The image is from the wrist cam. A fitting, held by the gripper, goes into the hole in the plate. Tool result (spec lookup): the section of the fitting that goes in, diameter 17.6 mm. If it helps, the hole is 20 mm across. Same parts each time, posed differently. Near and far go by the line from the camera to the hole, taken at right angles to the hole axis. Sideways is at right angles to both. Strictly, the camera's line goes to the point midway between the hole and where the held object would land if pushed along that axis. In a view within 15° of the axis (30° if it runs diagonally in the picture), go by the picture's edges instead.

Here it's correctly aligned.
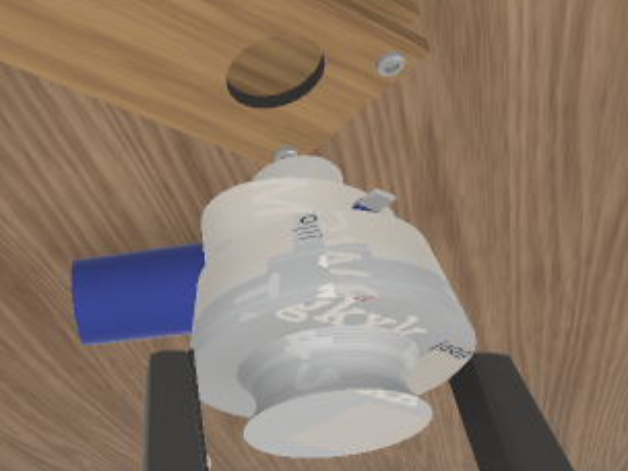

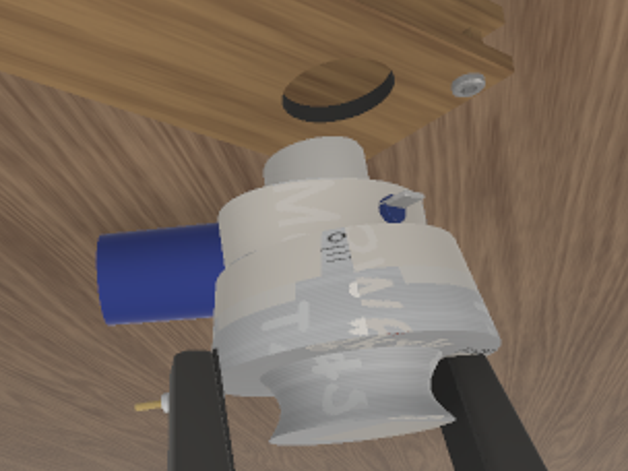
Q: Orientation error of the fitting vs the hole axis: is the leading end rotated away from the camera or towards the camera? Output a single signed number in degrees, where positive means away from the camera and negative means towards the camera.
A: -5
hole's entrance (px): [337, 92]
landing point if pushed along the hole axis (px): [304, 92]

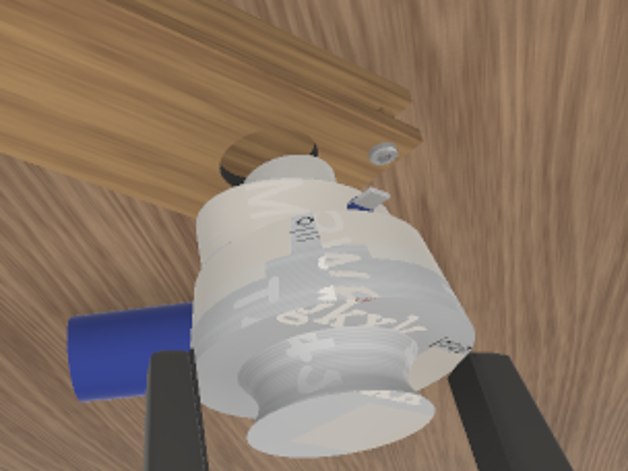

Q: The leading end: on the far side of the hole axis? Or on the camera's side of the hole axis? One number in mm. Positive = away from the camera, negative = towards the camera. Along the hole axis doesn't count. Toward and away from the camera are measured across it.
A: -9

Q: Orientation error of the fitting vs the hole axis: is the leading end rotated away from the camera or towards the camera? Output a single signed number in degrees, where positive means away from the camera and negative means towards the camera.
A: -1
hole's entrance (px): [268, 161]
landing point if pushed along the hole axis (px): [277, 130]

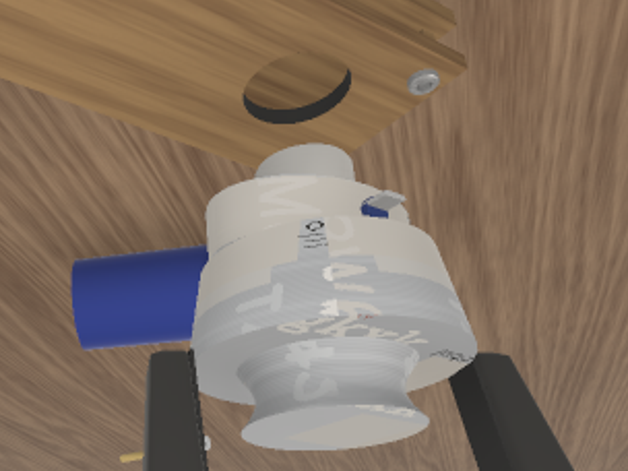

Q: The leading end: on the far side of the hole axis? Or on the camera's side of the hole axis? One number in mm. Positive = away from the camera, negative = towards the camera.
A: 3

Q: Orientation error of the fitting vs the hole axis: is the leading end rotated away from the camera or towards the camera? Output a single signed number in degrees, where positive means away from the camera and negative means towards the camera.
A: -3
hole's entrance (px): [296, 90]
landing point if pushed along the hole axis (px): [292, 100]

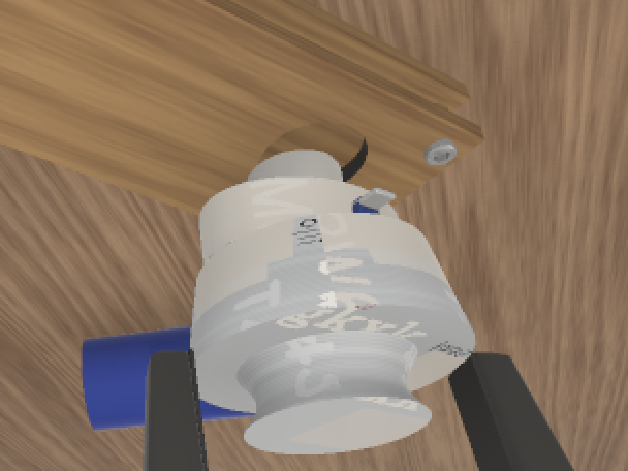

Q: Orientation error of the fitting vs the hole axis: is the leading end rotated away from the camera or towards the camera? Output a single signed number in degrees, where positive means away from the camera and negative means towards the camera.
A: -6
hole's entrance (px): [312, 161]
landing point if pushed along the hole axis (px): [289, 166]
